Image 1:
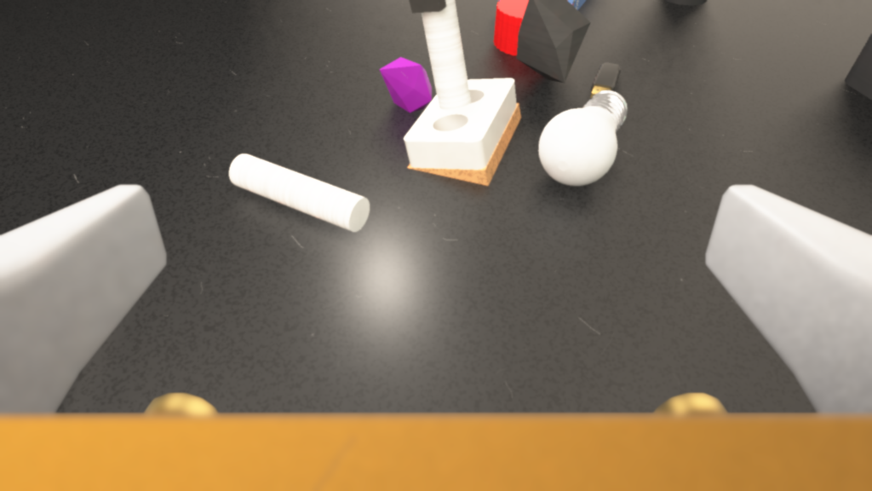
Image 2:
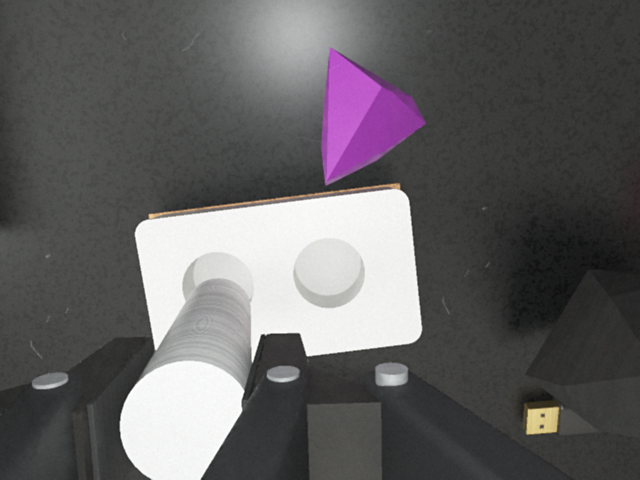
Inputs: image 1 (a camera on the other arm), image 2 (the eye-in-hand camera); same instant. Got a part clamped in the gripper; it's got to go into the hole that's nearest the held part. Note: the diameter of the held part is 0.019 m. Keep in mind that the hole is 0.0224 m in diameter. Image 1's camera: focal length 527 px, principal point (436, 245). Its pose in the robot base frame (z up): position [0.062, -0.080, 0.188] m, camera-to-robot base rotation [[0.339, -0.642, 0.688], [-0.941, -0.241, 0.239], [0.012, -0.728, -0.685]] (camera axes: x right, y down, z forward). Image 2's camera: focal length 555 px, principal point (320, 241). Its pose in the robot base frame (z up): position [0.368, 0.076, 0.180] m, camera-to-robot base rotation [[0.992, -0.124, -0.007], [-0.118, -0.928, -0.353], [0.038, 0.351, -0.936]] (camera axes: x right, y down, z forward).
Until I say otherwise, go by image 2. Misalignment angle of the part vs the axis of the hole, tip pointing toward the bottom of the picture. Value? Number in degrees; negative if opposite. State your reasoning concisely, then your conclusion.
Tip at (218, 310)
50 mm back along its center line: (204, 360)
If it were straight, that would be at (176, 377)
The difference has a component of 16.0 px toward the top of the picture
At about 4.71 px/mm, that's 16.0 / 4.71 = 3.4 mm
Its tail end leans asin(3.4 / 50) = 4° that way, so its tip points toward the bottom of the picture
Final answer: 4
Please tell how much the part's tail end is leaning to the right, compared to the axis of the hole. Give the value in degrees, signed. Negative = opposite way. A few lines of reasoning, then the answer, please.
Tip at (218, 310)
50 mm back along its center line: (204, 360)
If it were straight, that would be at (176, 377)
The difference has a component of 28.3 px to the right
At about 4.94 px/mm, that's 28.3 / 4.94 = 5.7 mm
Its tail end leans asin(5.7 / 50) = 7° that way, so its tip points to the left
Final answer: 7
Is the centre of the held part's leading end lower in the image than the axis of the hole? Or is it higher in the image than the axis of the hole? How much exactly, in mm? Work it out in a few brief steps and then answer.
Tip at (218, 310), hole at (218, 287)
Gap along the axis ≈ 11.0 mm
Pushed straight in, it lands at (224, 300)
Its miss has a component of 13.4 px toward the bottom of the picture
Scale that way ≈ 3.14 px/mm
Offset = 13.4 / 3.14 = 4.3 mm
Final answer: 4.3 mm lower
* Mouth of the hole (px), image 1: (450, 122)
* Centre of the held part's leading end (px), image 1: (455, 104)
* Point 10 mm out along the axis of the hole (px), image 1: (447, 107)
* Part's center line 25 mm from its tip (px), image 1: (447, 61)
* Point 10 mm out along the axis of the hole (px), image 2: (212, 295)
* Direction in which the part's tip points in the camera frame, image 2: [-0.13, -0.08, 0.99]
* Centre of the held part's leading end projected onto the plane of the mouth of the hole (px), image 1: (458, 121)
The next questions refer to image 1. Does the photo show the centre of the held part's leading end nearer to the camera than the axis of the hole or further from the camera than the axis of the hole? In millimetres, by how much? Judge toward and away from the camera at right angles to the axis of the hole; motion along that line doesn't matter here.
0.5 mm nearer
